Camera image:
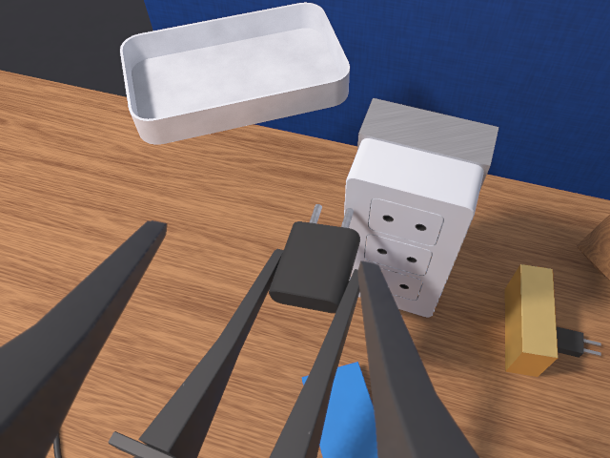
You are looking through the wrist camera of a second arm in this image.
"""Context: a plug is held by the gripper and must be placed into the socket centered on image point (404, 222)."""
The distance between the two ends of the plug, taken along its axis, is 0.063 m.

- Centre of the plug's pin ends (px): [334, 207]
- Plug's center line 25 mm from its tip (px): [323, 243]
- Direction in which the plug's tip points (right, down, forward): [0.27, -0.81, 0.51]
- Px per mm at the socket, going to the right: 1.8
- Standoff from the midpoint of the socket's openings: 1.9 mm
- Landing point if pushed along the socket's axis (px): [335, 205]
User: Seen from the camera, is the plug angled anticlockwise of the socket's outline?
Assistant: Yes
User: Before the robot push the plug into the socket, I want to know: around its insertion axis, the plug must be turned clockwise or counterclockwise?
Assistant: Clockwise
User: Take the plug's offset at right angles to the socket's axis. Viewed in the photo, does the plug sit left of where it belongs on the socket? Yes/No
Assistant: Yes
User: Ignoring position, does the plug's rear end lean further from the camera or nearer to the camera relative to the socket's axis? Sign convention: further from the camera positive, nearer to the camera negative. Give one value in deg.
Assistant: -1
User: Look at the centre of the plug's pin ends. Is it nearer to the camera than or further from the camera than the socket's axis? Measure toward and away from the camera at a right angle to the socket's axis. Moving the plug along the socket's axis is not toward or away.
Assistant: Further
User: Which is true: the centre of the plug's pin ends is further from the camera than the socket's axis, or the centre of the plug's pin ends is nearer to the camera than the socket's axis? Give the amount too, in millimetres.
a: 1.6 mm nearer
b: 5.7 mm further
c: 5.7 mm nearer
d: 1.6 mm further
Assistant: b
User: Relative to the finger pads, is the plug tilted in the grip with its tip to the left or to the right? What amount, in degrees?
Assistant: 6° left
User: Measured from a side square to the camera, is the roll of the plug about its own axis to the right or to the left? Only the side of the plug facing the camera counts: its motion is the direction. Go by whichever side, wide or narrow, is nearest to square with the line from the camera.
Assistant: Left
